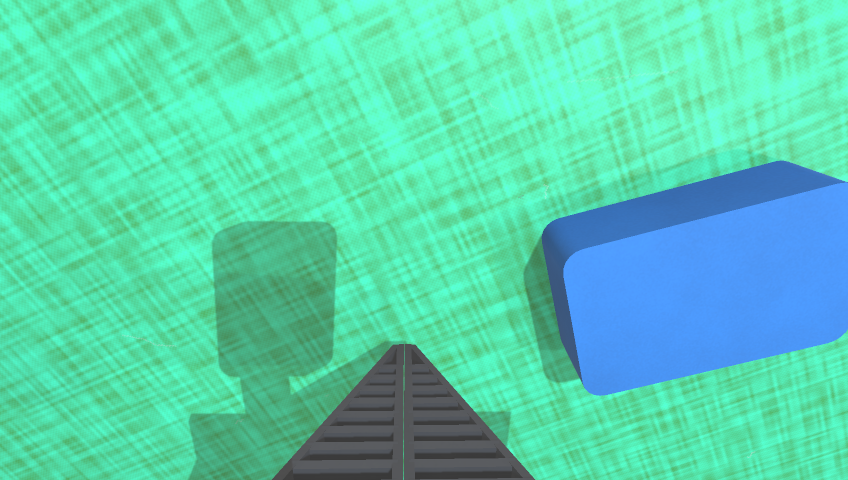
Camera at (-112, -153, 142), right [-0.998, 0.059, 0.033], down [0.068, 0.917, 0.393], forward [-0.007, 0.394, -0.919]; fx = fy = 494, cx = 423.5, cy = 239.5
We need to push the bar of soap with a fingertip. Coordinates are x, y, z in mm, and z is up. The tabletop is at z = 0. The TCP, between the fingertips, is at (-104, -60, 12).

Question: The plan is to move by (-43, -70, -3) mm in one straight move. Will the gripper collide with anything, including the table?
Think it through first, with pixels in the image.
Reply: Path of the gripper's tip: (404, 353) to (545, 116)
Height above the table: 12 mm to 9 mm
Nothing is in the way.
Answer: No.
